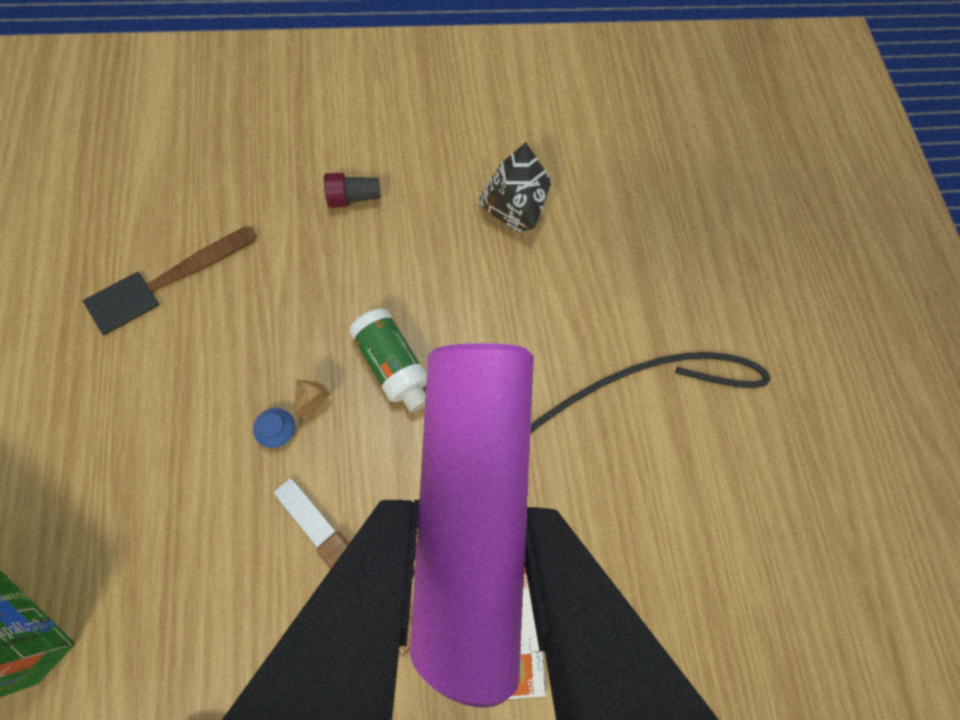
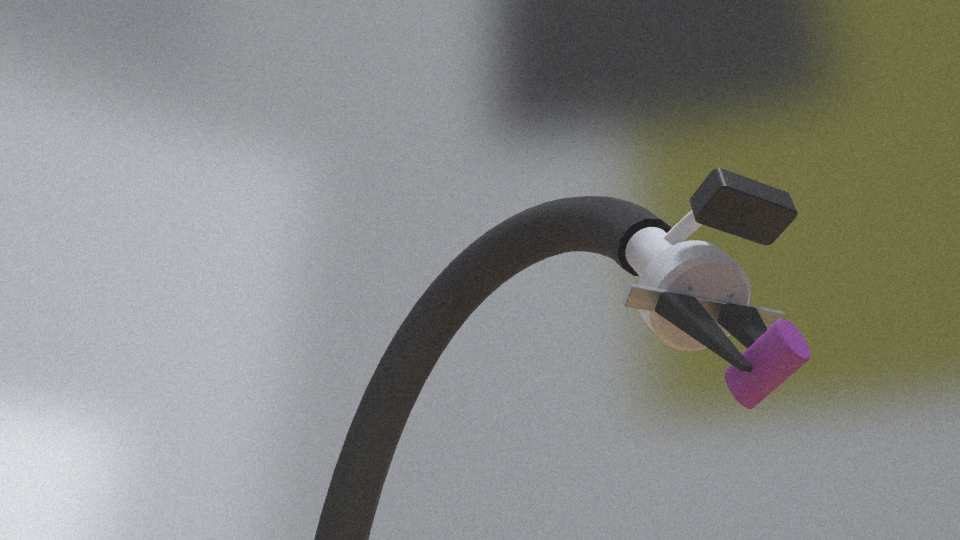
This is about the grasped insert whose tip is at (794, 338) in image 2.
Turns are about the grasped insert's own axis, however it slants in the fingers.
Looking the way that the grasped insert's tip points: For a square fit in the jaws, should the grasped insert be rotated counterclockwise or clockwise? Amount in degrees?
16 degrees counterclockwise
